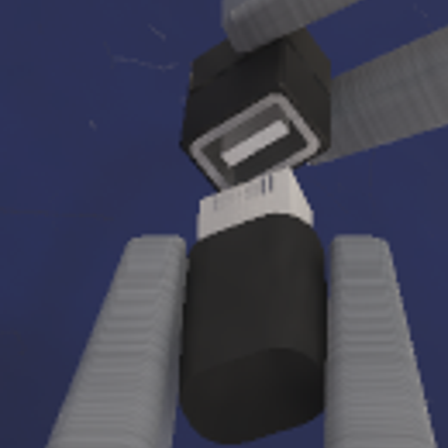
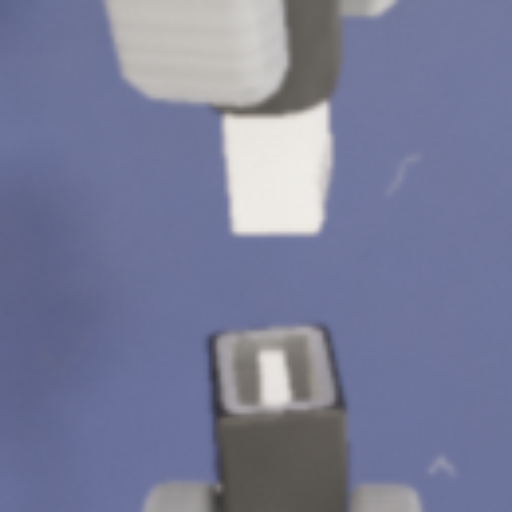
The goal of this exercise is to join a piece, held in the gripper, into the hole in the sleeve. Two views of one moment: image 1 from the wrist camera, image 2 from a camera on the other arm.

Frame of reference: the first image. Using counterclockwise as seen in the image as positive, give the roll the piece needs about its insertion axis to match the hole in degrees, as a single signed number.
11
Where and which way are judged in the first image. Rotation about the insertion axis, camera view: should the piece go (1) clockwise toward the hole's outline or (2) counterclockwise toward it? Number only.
2
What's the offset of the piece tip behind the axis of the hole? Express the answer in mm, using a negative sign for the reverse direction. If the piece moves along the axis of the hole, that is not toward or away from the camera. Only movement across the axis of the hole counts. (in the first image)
-2
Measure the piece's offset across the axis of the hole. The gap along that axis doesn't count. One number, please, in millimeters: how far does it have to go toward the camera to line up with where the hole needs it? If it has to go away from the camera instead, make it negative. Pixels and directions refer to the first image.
-2 mm
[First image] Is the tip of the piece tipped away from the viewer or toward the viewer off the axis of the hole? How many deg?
1° toward
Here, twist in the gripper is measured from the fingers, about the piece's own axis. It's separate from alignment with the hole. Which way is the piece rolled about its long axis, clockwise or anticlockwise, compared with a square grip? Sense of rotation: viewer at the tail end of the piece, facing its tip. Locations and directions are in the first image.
Anticlockwise
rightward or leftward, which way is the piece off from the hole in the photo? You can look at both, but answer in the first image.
rightward
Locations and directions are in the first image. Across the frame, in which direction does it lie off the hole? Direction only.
right
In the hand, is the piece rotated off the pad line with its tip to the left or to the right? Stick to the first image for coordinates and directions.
Left
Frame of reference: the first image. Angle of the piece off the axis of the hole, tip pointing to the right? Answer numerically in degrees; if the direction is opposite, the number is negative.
-2
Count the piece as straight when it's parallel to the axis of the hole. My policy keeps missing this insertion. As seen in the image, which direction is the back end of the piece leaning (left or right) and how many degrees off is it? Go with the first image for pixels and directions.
Right, 2 degrees
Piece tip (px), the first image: [255, 205]
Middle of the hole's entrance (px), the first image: [254, 146]
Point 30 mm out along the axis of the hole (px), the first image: [243, 286]
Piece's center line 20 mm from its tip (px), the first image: [254, 311]
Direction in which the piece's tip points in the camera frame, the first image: [0.05, -0.60, 0.80]
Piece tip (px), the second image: [283, 202]
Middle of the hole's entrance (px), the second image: [274, 369]
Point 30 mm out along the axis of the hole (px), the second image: [260, 39]
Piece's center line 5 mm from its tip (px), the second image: [279, 145]
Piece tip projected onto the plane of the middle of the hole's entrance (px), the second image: [290, 378]
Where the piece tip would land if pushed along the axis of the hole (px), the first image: [261, 132]
